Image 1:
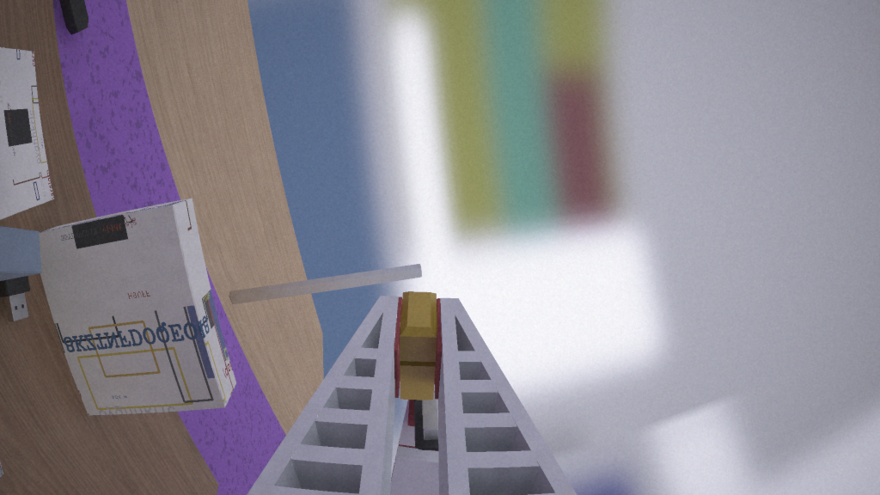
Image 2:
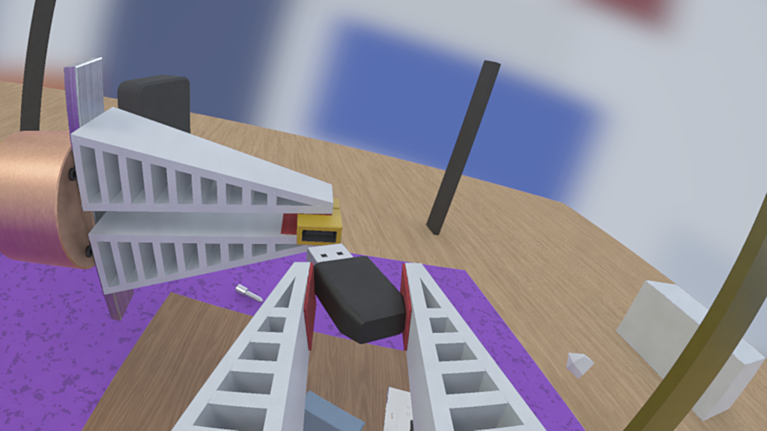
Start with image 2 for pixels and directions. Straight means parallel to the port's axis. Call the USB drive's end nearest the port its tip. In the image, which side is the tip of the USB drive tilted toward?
Left
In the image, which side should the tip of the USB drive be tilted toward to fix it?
Right
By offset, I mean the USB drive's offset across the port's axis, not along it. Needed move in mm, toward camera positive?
-3.8 mm
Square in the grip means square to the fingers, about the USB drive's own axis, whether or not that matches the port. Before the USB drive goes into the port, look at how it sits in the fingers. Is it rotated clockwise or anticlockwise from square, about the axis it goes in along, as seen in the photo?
It's rotated clockwise from square.
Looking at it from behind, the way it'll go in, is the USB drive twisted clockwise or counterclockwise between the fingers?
clockwise
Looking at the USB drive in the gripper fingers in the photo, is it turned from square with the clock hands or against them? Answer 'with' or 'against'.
with
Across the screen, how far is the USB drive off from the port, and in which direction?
1.3 mm to the right
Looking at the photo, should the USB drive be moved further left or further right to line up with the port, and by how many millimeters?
Further left, 1.3 mm
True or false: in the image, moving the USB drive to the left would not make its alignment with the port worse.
True
